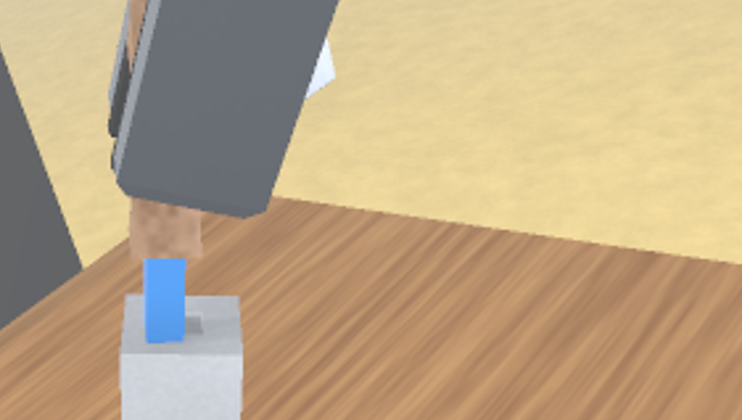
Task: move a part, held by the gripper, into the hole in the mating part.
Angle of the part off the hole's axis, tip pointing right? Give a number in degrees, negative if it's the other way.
-0.5

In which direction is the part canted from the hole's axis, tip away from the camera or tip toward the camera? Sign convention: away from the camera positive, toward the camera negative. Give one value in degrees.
0.3

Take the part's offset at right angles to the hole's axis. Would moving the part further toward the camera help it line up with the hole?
No

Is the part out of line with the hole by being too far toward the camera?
Yes

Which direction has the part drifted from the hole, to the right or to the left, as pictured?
It has drifted to the left.

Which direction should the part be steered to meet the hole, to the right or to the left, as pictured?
It should be steered to the right.

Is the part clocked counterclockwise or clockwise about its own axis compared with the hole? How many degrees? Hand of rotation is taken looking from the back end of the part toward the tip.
Can't tell exactly from this view: somewhere between 12.0° clockwise and 21.0° counterclockwise. A closer look or another angle would help.

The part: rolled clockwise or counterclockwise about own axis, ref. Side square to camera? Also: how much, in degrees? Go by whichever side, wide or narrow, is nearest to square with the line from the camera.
Unclear from this view: probably between 8.0° clockwise and 25.0° counterclockwise. A closer look or another angle would help.

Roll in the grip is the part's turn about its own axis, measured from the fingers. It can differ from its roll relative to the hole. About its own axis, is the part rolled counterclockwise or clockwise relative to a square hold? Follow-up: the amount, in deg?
Hard to tell from this view: somewhere between 14.0° clockwise and 20.0° counterclockwise. A closer look or another angle would help.
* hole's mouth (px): (182, 323)
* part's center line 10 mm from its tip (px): (164, 249)
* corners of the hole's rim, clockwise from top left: (162, 313), (201, 314), (201, 333), (162, 333)
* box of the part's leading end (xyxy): [143, 323, 184, 343]
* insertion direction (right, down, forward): [-0.03, 0.88, 0.48]

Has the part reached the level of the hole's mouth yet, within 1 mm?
yes
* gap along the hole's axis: 0.2 mm
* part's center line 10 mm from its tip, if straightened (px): (163, 249)
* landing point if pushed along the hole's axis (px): (163, 334)
